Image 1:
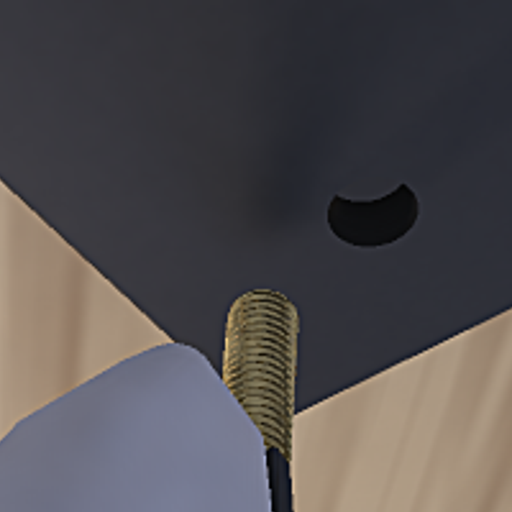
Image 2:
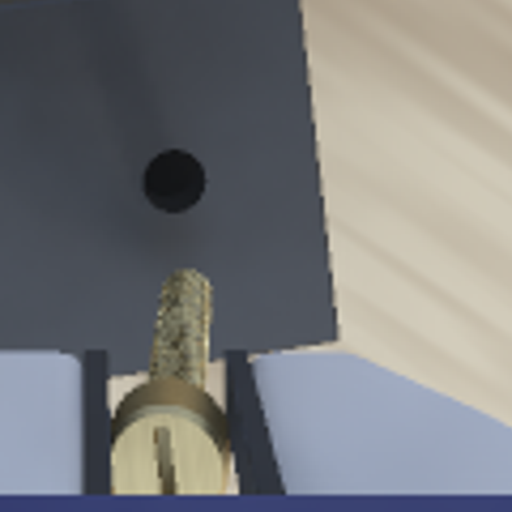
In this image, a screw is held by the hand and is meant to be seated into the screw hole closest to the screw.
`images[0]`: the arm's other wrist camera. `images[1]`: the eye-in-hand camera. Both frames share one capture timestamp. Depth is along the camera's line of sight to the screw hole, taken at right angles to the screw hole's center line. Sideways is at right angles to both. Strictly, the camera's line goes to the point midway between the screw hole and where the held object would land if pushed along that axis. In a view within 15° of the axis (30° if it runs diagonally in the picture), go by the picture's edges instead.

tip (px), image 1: [263, 316]
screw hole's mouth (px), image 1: [373, 212]
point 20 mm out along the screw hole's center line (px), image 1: [418, 490]
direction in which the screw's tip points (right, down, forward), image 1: [0.06, -0.60, 0.80]
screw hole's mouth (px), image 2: [174, 181]
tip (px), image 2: [186, 293]
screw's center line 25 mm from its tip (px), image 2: [166, 465]
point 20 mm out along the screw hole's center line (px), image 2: [219, 280]
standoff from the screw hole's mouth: 4.2 mm
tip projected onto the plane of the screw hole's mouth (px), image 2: [178, 272]
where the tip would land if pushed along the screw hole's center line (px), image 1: [259, 266]
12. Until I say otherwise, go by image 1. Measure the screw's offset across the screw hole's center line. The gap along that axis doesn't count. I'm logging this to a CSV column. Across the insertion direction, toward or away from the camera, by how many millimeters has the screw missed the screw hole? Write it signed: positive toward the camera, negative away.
-3.0
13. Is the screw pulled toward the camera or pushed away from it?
pushed
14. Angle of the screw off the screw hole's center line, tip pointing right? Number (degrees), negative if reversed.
5
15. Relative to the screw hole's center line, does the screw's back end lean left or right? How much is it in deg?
left, 5°
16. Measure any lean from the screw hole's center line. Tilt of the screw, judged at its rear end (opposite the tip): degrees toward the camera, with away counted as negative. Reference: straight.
11°
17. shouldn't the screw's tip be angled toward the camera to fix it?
yes
